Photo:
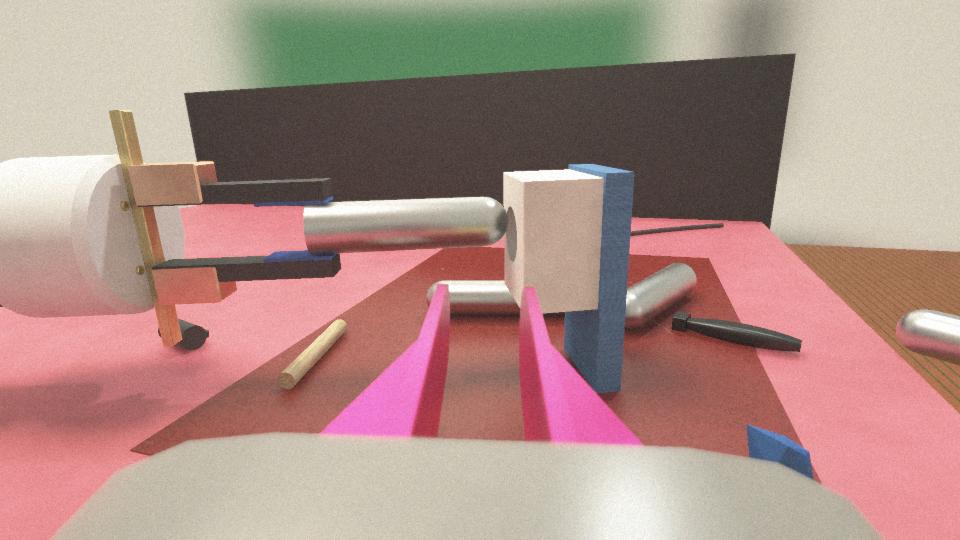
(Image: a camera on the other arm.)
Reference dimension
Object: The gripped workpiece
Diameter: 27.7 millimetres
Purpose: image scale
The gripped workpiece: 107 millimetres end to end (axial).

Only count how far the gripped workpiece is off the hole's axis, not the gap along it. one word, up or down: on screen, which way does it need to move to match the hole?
down
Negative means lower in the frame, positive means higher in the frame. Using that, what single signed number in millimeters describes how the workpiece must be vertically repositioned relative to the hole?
-7.6 mm
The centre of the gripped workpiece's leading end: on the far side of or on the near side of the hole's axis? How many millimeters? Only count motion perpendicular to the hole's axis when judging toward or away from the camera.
Can't tell exactly from this view: probably between 1.0 mm to the far side and 13.0 mm to the far side. A closer look or another angle would help.
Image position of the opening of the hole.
[511, 234]
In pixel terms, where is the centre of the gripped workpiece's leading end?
[507, 220]
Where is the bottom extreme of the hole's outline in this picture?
[512, 261]
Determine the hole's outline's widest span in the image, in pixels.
55 px
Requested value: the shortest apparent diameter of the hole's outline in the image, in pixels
11 px
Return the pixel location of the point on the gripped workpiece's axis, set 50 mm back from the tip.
[417, 224]
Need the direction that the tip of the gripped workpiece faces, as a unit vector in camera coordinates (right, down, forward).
[0.99, -0.05, 0.12]
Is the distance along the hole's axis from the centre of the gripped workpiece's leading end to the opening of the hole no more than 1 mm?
yes
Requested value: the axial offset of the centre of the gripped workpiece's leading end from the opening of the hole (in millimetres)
0.1 mm
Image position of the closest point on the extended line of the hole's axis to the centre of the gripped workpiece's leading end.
[510, 234]
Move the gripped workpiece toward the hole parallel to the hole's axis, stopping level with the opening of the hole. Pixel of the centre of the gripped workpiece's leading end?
[507, 220]
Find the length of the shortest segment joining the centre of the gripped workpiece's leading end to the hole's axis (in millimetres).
11.0 mm
